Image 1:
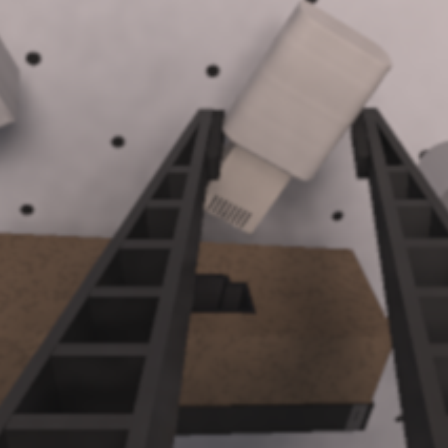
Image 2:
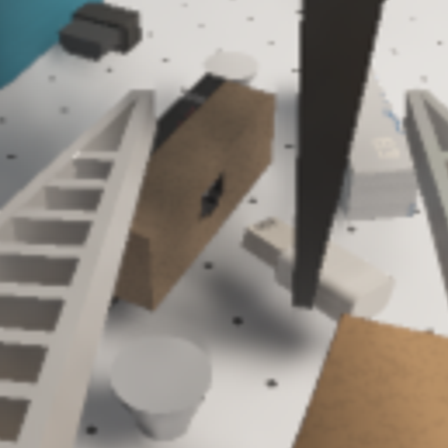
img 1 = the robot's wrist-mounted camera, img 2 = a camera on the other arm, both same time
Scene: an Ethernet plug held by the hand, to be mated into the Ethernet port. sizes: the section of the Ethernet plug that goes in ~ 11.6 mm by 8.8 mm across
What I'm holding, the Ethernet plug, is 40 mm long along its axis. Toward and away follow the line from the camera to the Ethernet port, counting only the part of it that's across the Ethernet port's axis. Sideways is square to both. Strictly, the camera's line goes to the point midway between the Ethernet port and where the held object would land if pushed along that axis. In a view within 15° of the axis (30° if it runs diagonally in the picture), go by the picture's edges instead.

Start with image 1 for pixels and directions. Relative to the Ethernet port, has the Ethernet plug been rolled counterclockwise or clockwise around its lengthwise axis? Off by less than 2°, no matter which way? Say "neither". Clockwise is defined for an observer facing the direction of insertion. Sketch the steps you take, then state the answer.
Across its tip, its midline runs from [196, 197] to [250, 225]
Matched to the Ethernet port, that would run from [196, 201] to [249, 221]
So it's rolled about 14° clockwise
Final answer: clockwise

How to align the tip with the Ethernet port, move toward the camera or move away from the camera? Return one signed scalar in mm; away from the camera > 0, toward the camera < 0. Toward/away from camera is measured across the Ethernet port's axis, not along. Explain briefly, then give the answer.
Image 1: tip at [223, 211], Ethernet port at [215, 296]
Image 2: tip at [257, 230], Ethernet port at [212, 195]
Let g be the gap along the axis, d the offset away from image 1's camera, and s the offset to the right in image 1
s ≈ -2.2 mm
In image 1 it looks 15.4 mm out along the axis: 0.78 g + 0.63 d + 0.01 s = 15.4
In image 2 it looks 5.5 mm across the axis (down is positive): 0.9 d + 0.43 s = 5.5
Solving: g = 14.0 mm, d = 7.2 mm
Final answer: -7.2

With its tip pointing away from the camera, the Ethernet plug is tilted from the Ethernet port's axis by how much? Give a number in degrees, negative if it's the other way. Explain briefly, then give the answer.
If it were straight, the Ethernet plug would be seen about 57° from end-on
It's seen about 63° from end-on
Its rear end leans 63 - 57 = 6° away from the camera, so its tip points toward the camera
Final answer: -6

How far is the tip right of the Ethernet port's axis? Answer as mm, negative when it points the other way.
-2.2

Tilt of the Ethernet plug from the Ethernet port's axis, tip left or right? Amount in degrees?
19° left

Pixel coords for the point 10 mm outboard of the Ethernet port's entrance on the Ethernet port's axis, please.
[226, 253]

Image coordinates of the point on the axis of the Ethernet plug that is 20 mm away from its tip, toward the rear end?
[281, 127]

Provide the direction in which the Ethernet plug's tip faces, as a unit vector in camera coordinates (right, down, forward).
[-0.53, 0.78, 0.35]

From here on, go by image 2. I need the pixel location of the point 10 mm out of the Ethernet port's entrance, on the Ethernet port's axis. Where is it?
[245, 206]

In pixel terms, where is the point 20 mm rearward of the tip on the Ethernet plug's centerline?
[311, 266]

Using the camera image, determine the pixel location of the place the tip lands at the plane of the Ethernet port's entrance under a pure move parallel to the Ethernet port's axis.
[212, 215]

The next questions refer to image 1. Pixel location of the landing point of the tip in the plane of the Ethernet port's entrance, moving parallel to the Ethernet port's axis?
[209, 271]

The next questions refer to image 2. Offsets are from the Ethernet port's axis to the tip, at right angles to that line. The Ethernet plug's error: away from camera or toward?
Away from the camera.
